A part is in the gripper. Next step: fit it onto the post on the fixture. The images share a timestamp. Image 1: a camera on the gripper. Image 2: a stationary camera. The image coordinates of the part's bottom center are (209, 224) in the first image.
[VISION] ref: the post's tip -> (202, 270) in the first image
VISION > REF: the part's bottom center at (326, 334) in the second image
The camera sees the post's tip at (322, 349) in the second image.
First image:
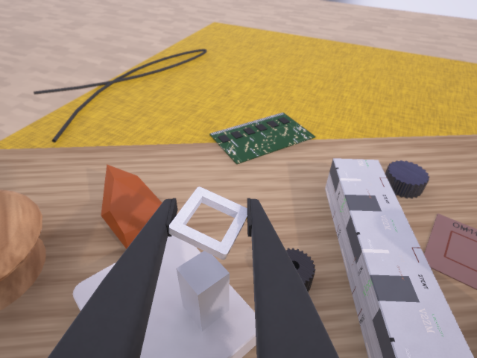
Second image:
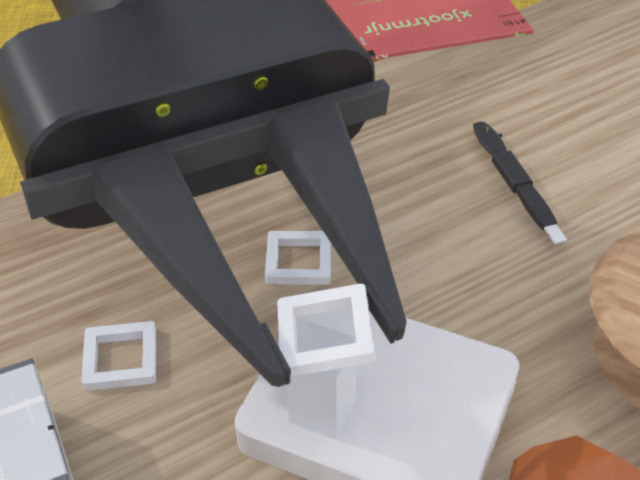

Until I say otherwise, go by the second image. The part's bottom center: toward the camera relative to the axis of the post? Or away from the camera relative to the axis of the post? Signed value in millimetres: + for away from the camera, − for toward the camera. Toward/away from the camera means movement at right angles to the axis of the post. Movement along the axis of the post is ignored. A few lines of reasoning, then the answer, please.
The second image: bottom at (326, 334), post at (322, 349)
The first image: bottom at (209, 224), post at (202, 270)
Let g be the gap along the axis, d the offset away from the second image's camera, and s the offset to the right in the second image
s ≈ 1.4 mm
In the second image it looks 4.2 mm out along the axis: 0.62 g + 0.79 d = 4.2
In the first image it looks 19.0 mm out along the axis: 0.56 g - 0.68 d + 0.48 s = 19.0
Solving: g = 20.1 mm, d = -10.4 mm
Answer: -10.4
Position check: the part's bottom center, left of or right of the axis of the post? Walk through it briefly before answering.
Bottom at (326, 334), post at (322, 349)
Gap along the axis ≈ 20.1 mm
Pushed straight on, it lands at (326, 376)
Its miss has a component of 4.6 px right
Scale that way ≈ 3.23 px/mm
Offset = 4.6 / 3.23 = 1.4 mm
Answer: right
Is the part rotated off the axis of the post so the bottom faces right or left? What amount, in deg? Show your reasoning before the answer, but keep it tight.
Bottom at (326, 334)
10 mm back along its center line: (320, 312)
If it were straight, that would be at (326, 312)
The difference has a component of 6.5 px left
At about 3.54 px/mm, that's 6.5 / 3.54 = 1.8 mm
Its tail end leans asin(1.8 / 10) = 10° that way, so its bottom points right
Answer: right, 10°
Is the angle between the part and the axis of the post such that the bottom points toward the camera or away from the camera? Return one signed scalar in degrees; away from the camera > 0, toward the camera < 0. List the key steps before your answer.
Bottom at (326, 334)
10 mm back along its center line: (320, 312)
If it were straight, that would be at (326, 312)
The difference has a component of 0.3 px away from the camera
At about 2.7 px/mm, that's 0.3 / 2.7 = 0.1 mm
Its tail end leans asin(0.1 / 10) = 1° that way, so its bottom points toward the camera
Answer: -1
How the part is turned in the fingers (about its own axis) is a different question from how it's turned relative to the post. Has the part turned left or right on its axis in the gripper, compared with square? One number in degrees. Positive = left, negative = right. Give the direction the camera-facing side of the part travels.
+23
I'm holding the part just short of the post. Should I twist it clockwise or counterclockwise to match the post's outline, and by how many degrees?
Clockwise, 27 degrees.
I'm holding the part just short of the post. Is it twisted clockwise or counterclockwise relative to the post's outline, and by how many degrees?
Counterclockwise, 27 degrees.
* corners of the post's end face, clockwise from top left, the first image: (176, 268), (206, 248), (229, 273), (197, 295)
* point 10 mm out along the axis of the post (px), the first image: (201, 257)
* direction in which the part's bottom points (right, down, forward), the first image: [-0.18, 0.68, 0.71]
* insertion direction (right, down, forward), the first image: [-0.02, 0.76, 0.65]
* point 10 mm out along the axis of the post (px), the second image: (321, 328)
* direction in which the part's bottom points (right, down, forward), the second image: [0.19, 0.70, 0.69]
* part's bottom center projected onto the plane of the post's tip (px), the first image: (211, 252)
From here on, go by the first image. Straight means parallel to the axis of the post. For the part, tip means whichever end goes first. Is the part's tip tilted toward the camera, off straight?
No.
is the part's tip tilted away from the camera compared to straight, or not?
yes
